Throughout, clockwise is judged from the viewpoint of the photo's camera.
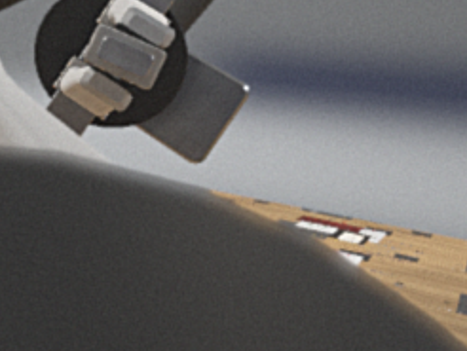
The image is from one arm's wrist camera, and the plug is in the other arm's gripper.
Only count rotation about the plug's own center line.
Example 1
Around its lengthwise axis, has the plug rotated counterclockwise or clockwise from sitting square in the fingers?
Counterclockwise

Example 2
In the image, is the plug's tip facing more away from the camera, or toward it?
Toward
